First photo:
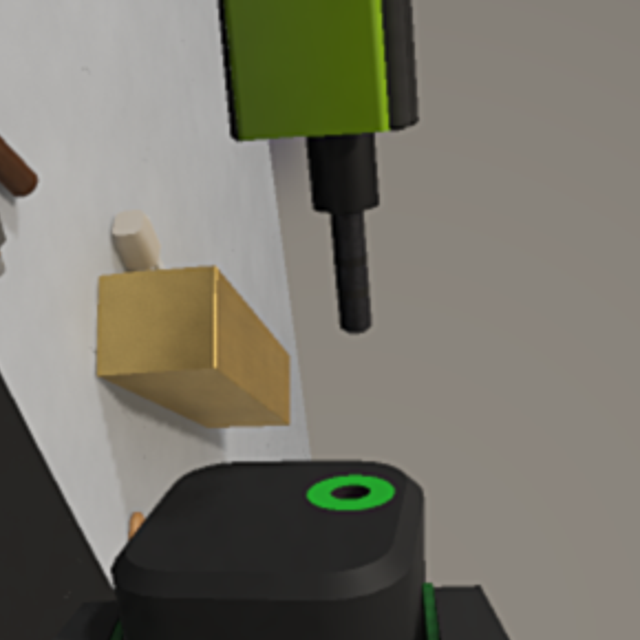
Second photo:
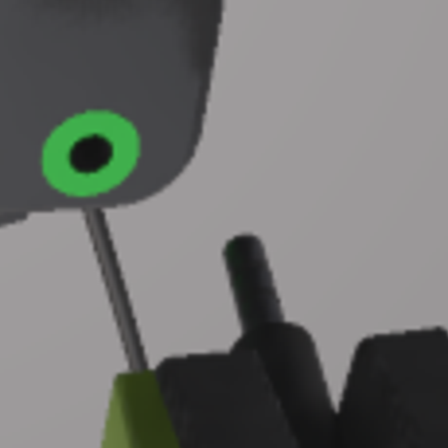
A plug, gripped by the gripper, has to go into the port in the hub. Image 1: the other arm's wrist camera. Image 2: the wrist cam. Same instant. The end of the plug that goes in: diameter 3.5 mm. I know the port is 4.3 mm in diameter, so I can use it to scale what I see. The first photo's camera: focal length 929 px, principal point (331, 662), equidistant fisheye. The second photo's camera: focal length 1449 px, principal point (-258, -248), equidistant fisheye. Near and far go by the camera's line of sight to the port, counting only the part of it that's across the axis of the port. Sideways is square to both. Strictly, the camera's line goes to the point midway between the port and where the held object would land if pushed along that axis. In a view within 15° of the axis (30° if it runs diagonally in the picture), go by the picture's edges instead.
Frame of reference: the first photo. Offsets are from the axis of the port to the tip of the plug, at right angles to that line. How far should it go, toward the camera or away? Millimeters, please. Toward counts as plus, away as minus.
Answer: +9.5 mm
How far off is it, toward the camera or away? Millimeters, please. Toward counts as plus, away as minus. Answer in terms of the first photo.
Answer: -9.5 mm
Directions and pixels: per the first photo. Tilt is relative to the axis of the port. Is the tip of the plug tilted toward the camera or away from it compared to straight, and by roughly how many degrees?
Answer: Away from the camera, 8°
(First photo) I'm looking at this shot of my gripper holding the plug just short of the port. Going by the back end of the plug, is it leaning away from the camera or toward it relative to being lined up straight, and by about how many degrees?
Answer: Toward the camera, 8°
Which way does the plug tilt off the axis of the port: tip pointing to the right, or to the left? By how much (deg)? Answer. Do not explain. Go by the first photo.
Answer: Right, 1°
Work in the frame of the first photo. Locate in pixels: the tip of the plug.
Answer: (356, 330)
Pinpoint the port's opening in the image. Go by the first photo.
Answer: (350, 492)
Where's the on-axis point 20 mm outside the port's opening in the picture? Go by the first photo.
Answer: (339, 303)
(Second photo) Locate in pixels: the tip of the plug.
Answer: (242, 247)
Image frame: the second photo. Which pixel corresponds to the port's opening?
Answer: (90, 154)
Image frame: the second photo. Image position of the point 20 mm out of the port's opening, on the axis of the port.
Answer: (146, 291)
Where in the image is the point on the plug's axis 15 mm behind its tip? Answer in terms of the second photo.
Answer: (273, 364)
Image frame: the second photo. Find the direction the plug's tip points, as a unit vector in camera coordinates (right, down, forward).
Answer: [0.13, -0.30, 0.95]
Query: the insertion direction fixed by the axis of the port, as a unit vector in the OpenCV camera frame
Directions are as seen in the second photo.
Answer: [-0.02, -0.30, 0.95]
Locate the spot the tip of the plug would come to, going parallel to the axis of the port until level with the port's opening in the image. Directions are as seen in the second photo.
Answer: (191, 149)
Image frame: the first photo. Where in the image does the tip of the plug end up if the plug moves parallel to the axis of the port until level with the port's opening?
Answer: (363, 459)
